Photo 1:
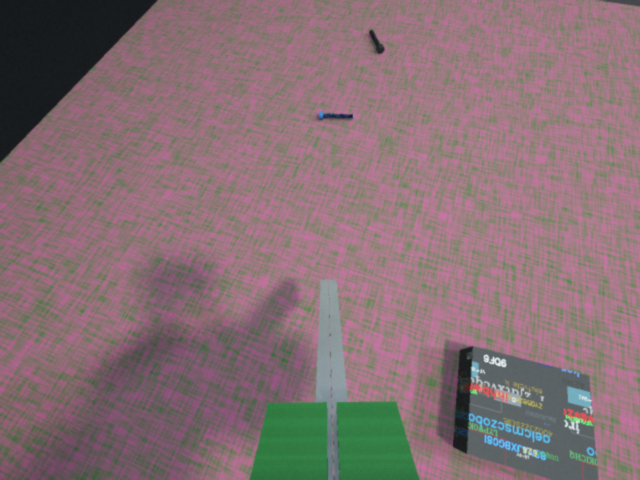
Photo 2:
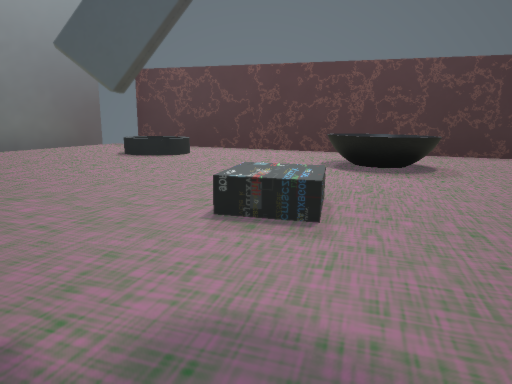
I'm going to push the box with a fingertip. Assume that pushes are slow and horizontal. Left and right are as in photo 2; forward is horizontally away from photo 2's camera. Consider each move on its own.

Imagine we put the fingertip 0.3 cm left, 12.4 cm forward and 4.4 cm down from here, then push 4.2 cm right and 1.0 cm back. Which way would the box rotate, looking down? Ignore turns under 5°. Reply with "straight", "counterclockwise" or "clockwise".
straight

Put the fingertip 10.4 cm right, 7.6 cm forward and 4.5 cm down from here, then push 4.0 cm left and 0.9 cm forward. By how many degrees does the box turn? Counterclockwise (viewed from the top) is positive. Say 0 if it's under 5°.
-17

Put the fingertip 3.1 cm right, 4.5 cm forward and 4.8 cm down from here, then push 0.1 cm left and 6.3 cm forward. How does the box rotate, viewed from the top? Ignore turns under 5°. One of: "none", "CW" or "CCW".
CW

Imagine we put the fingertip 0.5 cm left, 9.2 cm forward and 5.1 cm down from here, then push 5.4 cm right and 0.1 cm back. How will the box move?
It slides, and turns counterclockwise by about 45° (seen from above).

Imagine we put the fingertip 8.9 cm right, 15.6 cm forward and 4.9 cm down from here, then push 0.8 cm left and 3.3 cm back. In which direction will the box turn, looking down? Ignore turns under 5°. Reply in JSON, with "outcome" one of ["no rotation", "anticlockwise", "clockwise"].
{"outcome": "clockwise"}

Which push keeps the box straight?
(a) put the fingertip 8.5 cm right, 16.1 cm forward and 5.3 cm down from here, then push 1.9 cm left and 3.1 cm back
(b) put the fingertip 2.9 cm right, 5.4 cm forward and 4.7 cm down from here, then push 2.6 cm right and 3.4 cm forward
(a)
